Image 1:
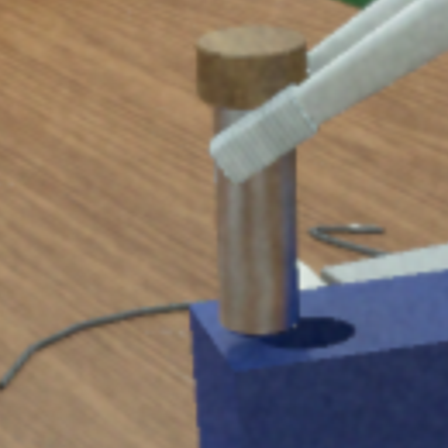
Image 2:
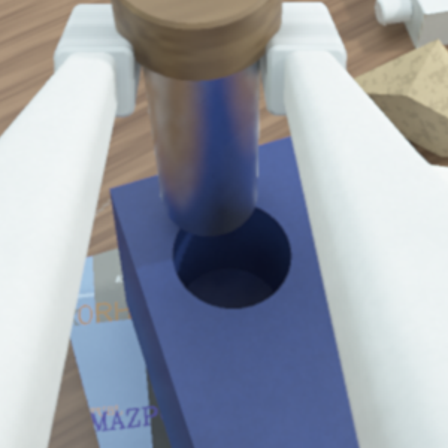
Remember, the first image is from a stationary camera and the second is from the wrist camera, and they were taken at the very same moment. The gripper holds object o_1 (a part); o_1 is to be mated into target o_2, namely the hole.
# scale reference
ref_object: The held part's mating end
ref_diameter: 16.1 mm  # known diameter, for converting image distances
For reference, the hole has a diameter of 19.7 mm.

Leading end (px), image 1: (260, 326)
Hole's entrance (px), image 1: (307, 332)
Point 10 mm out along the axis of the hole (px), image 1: (304, 285)
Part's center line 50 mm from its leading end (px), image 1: (252, 84)
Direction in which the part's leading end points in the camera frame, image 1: [0.02, 0.96, 0.27]
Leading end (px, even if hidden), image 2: (209, 196)
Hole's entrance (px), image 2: (232, 253)
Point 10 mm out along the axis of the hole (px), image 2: (233, 223)
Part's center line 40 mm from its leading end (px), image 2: (200, 52)
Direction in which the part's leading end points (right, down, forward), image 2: [0.03, 0.59, 0.80]
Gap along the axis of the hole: 3.0 mm
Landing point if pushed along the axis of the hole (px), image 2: (209, 205)
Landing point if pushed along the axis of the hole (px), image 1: (260, 340)
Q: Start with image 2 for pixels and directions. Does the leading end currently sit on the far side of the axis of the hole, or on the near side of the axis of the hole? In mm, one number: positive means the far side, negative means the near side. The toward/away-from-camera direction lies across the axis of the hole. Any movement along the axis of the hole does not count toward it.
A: 8.9
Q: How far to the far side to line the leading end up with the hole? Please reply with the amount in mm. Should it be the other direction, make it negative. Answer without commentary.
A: -8.9
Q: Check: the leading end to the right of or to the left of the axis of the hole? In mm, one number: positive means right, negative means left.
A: -4.0
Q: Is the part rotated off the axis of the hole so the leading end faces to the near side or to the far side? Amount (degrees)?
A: Far side, 2 degrees
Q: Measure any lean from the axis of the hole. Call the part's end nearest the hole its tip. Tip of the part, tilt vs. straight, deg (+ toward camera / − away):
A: -2°
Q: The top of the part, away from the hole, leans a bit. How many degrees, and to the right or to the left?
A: 2° to the left
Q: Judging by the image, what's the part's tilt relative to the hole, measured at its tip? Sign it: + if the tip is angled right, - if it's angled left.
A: 2°
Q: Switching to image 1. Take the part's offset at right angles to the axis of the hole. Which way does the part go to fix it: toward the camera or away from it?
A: Away from the camera, 2.7 mm.
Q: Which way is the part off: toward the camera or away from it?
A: Toward the camera, 2.7 mm.
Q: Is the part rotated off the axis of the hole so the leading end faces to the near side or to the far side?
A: Far side
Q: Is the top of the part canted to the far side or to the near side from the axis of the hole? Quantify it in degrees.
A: Near side, 2 degrees
